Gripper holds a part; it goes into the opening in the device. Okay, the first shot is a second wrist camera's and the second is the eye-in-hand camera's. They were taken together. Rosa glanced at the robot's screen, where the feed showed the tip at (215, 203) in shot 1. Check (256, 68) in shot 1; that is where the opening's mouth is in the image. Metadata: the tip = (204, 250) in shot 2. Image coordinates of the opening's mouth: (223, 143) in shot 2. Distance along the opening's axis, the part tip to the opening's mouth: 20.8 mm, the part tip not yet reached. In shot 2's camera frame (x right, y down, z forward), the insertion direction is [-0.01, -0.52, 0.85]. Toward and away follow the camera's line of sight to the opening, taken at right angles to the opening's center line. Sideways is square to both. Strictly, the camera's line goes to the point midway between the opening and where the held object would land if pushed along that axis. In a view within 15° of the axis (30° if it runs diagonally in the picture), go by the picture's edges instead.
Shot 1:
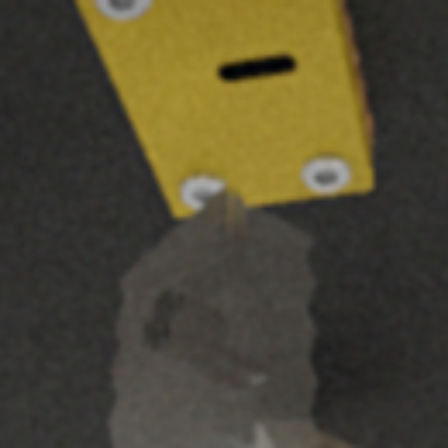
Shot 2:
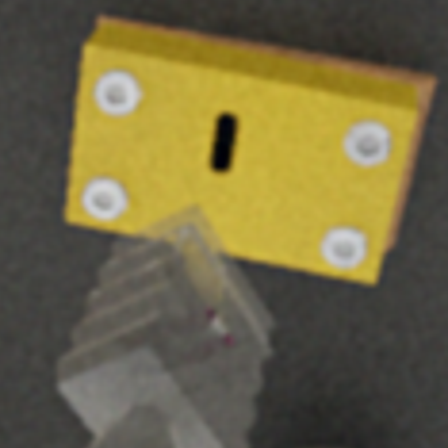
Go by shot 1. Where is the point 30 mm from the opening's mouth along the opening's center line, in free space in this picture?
(255, 250)
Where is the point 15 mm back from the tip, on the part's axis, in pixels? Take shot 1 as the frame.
(212, 308)
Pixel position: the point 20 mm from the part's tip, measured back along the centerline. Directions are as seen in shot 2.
(175, 339)
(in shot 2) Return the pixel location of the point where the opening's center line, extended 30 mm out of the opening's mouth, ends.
(184, 251)
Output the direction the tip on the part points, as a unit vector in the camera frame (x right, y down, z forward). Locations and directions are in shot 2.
[-0.01, -0.52, 0.85]
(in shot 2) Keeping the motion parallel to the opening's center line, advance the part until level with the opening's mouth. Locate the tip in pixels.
(229, 177)
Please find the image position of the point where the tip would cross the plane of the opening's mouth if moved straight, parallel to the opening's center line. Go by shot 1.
(219, 84)
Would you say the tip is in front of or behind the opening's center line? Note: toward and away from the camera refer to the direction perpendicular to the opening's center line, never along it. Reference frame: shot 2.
behind
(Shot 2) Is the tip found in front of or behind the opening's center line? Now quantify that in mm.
behind, 4.7 mm
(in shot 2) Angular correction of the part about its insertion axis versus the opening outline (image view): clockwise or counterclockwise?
clockwise
